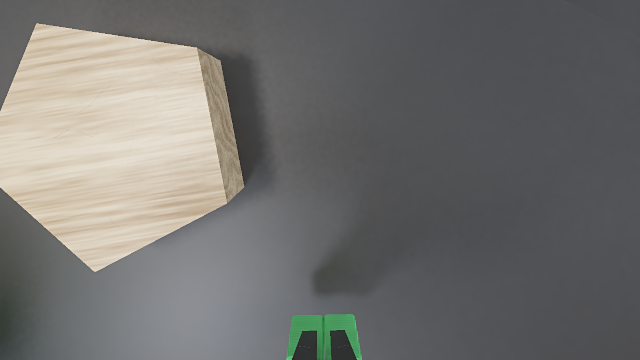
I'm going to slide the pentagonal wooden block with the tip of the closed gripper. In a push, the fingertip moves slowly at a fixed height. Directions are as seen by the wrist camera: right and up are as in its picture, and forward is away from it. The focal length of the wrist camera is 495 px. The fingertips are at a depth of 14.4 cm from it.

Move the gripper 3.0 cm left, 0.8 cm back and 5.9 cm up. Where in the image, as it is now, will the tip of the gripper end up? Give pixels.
(216, 121)

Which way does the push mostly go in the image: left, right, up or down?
up

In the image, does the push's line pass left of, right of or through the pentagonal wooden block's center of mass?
Right of it

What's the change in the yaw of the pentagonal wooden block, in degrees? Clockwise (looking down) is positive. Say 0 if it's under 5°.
-30
